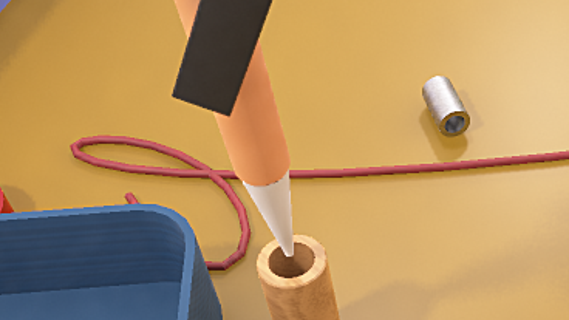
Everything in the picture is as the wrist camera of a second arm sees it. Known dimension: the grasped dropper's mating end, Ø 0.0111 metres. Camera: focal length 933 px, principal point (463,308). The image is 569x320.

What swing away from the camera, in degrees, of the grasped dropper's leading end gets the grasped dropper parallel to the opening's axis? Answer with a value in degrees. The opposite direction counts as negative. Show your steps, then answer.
Leading end at (289,253)
50 mm back along its center line: (247,117)
If it were straight, that would be at (249,94)
The difference has a component of 20.2 px towards the camera
At about 3.23 px/mm, that's 20.2 / 3.23 = 6.3 mm
Its rear end leans asin(6.3 / 50) = 7° that way, so its leading end points away from the camera
Final answer: -7

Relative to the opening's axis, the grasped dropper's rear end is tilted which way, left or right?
left
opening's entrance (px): (291,259)
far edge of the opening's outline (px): (287,242)
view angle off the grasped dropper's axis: 35 degrees
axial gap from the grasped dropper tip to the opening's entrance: 2.9 mm
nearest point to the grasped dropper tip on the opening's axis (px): (289,252)
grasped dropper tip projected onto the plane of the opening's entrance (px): (291,260)
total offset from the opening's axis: 0.3 mm
